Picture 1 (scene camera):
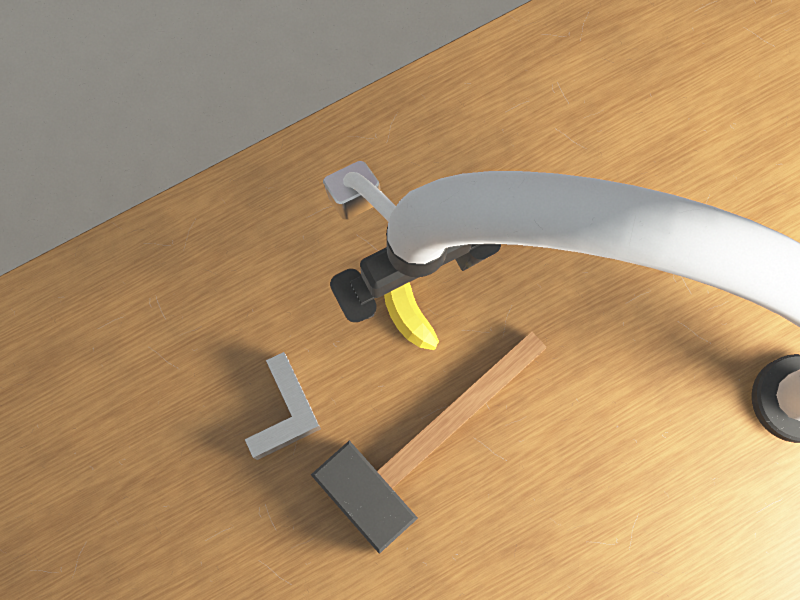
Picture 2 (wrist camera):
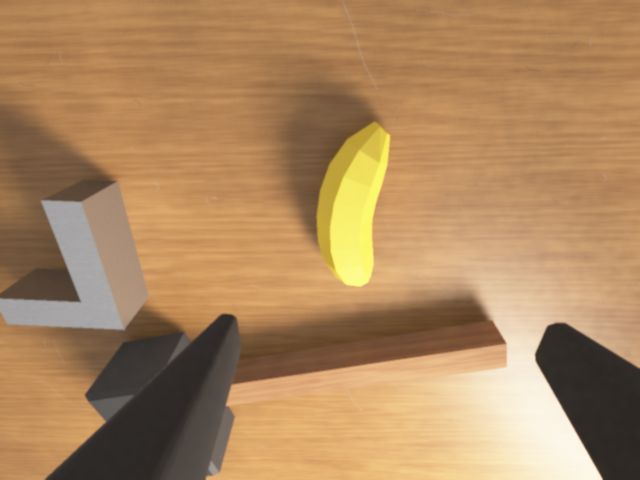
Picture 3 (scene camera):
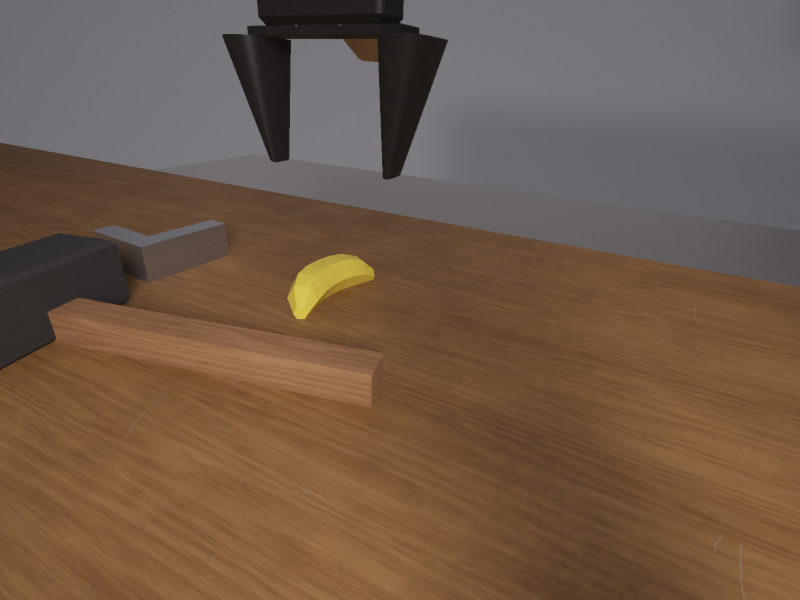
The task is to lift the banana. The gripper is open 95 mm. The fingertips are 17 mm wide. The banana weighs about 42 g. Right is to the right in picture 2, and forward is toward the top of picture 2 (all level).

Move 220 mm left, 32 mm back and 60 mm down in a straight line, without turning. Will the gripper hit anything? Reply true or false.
false
